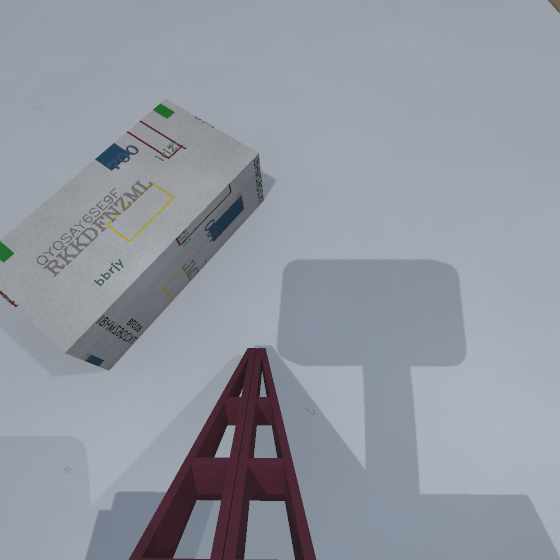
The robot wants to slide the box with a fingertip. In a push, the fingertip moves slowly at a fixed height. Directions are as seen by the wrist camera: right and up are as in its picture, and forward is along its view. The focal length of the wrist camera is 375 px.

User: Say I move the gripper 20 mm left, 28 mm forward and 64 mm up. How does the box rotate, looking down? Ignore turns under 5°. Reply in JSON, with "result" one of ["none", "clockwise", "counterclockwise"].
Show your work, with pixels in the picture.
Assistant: The push goes from (256, 354) to (208, 174).
In the picture, it goes mostly up.
The center of mass is at (138, 228). Projected to the push's height, it's at (145, 238).
The push's line passes right of the center of mass.
Pushing up, right of the center of mass, turns it counterclockwise.
Answer: {"result": "counterclockwise"}

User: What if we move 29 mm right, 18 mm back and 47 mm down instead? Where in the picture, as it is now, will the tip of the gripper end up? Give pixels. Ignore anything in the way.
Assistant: (360, 545)

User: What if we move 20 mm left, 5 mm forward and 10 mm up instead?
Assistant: (197, 320)
